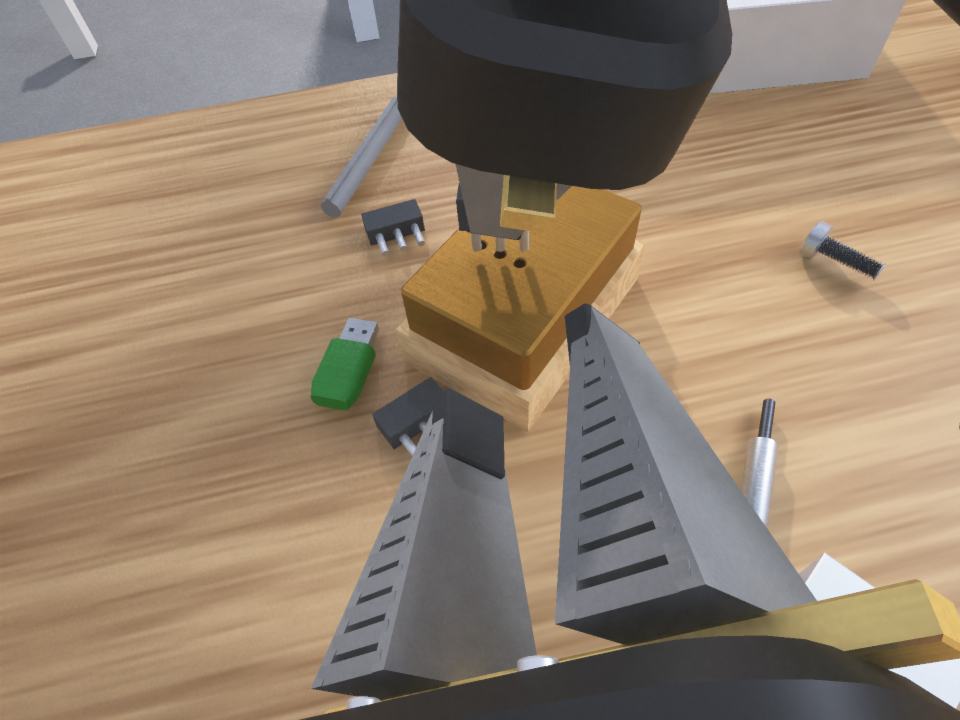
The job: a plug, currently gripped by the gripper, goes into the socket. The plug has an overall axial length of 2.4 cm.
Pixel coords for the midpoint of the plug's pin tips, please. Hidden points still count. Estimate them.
[500, 248]
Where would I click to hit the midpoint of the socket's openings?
[499, 253]
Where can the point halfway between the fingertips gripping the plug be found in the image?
[495, 210]
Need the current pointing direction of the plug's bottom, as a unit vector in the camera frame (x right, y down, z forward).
[0.07, 0.62, 0.78]
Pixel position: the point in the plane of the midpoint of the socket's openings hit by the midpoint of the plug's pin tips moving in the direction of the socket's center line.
[500, 255]
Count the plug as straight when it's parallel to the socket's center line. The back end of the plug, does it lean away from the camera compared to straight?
Yes
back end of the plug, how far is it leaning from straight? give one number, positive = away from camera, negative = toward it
+4°
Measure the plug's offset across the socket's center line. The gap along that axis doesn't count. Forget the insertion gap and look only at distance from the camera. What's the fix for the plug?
Move it away from the camera.
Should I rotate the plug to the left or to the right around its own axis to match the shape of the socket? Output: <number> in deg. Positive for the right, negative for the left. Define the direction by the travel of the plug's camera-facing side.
-30
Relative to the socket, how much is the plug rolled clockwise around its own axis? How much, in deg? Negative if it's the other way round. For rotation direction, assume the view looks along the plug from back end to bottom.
-30
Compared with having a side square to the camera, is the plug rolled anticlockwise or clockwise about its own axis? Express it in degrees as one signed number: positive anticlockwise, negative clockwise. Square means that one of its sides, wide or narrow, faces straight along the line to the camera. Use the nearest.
-5
